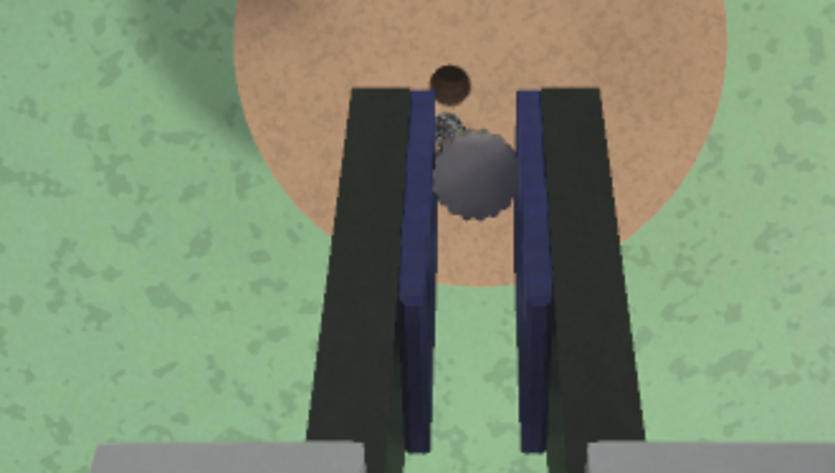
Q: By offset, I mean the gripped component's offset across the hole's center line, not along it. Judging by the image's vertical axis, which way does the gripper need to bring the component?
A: Up
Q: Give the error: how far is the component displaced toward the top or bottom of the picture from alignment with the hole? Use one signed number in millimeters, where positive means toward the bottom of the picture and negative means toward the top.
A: +1.0 mm
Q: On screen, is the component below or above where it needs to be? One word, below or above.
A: below
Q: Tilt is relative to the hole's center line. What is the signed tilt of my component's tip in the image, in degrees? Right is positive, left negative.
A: -7°
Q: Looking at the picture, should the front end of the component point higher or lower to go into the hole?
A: higher
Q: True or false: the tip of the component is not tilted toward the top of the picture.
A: True
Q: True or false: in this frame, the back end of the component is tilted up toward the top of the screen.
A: True
